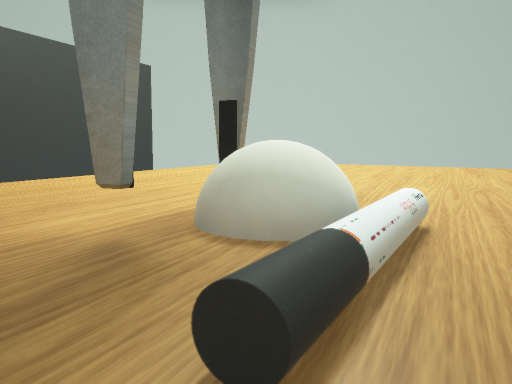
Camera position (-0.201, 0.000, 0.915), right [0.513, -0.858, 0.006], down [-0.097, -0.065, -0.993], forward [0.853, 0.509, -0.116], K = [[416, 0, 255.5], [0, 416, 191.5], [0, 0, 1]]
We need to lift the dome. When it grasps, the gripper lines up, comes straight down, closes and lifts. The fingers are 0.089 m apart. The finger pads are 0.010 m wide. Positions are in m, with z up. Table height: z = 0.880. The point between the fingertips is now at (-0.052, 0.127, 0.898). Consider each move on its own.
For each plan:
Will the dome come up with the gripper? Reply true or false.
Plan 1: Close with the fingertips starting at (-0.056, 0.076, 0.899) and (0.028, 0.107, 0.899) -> false
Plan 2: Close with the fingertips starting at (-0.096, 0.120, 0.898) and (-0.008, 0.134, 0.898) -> false
